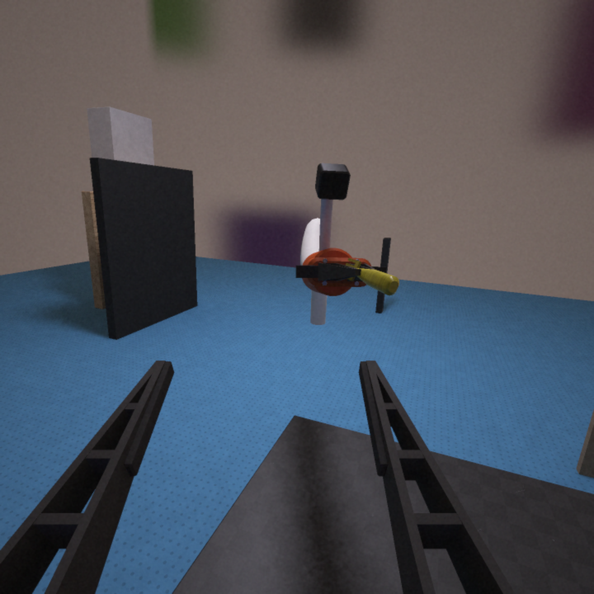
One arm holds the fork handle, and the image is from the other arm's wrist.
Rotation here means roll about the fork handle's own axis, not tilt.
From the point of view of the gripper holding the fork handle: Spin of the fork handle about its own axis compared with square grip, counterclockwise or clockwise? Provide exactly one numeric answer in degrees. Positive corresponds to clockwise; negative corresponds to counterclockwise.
-20.8
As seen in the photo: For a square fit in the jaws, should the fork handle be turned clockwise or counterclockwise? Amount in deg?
Counterclockwise, 20.8°
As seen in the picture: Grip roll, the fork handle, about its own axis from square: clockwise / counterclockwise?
Clockwise
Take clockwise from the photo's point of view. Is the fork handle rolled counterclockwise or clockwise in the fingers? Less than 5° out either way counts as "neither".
Clockwise
